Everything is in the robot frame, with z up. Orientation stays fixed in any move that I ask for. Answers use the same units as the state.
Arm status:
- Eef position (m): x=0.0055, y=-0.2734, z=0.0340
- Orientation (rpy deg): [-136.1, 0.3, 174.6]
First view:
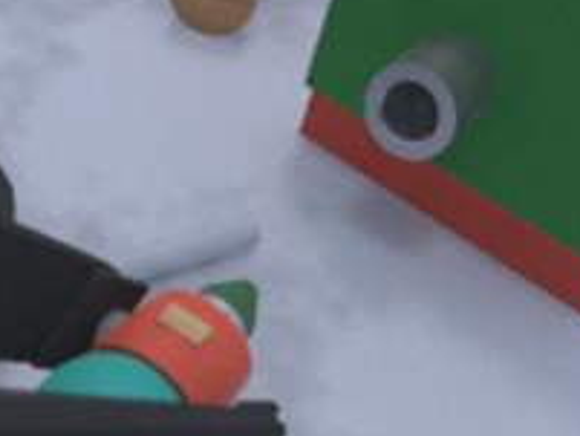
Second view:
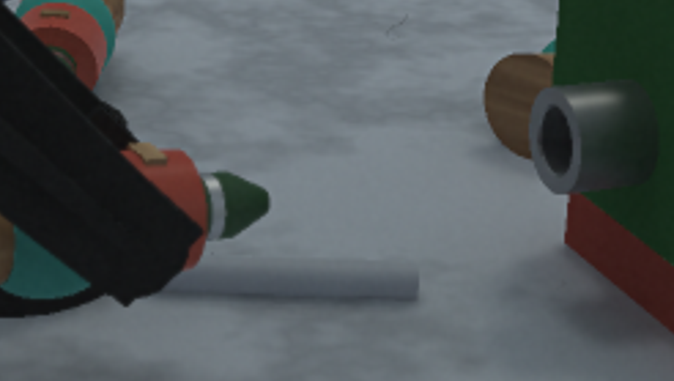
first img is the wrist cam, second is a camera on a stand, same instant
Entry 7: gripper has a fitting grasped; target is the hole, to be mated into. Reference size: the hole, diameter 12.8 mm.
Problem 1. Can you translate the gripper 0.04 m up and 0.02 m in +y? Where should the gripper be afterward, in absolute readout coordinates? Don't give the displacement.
x=0.0055, y=-0.2534, z=0.0740
